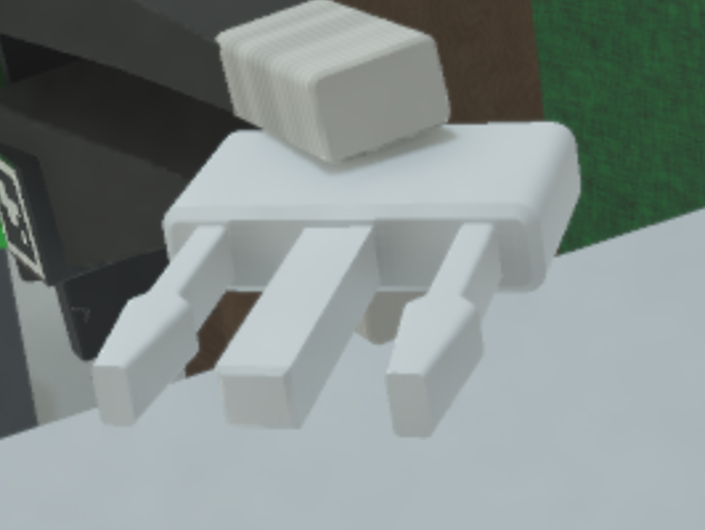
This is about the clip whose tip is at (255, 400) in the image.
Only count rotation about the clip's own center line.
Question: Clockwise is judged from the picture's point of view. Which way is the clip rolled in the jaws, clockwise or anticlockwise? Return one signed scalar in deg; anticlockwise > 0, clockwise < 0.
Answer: -5
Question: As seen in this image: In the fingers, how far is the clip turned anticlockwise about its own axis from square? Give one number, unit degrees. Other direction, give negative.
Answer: -5
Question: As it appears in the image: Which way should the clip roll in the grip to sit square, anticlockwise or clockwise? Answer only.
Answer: Anticlockwise
